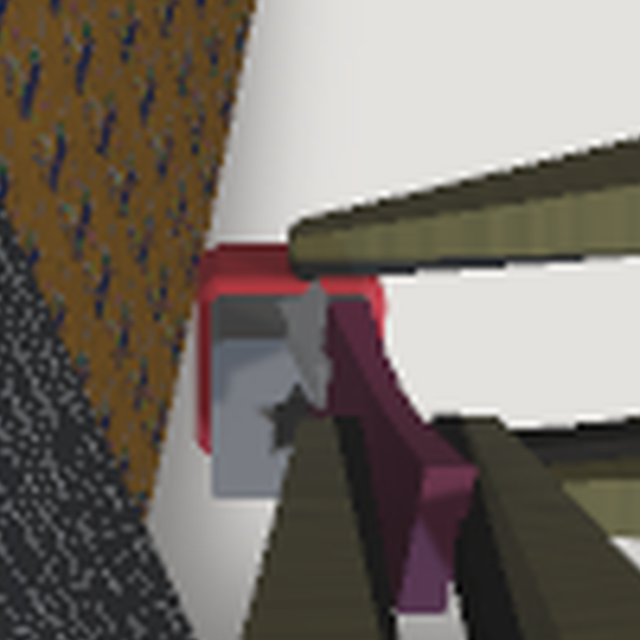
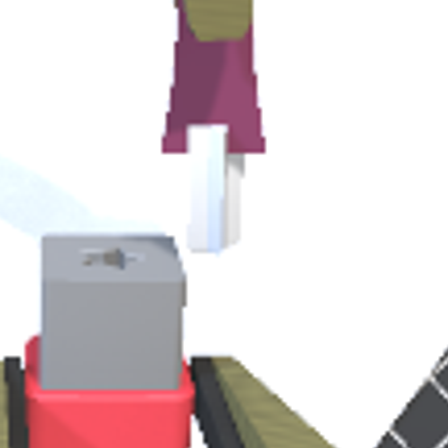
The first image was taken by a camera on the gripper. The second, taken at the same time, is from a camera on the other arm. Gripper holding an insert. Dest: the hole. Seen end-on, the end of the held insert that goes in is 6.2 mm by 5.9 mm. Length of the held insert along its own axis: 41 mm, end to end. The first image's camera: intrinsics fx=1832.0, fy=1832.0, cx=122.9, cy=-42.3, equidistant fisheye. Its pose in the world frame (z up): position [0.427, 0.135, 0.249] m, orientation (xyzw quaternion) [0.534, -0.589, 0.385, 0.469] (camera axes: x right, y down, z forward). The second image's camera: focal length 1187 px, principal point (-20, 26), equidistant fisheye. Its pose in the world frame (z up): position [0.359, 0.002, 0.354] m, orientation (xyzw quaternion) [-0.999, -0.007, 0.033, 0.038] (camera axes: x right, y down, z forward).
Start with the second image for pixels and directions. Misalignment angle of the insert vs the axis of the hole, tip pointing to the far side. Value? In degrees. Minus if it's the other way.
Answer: +9
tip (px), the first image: (309, 311)
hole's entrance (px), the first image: (296, 421)
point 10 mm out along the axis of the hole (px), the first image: (301, 467)
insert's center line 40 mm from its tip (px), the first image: (432, 535)
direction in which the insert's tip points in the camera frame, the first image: [-0.11, -0.19, 0.98]
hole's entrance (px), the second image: (110, 257)
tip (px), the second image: (211, 245)
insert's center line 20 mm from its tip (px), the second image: (214, 71)
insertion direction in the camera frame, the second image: [0.00, 0.99, 0.15]
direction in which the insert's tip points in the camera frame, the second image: [0.06, 0.95, 0.29]
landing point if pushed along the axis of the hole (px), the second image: (210, 259)
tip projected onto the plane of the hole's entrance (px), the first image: (308, 304)
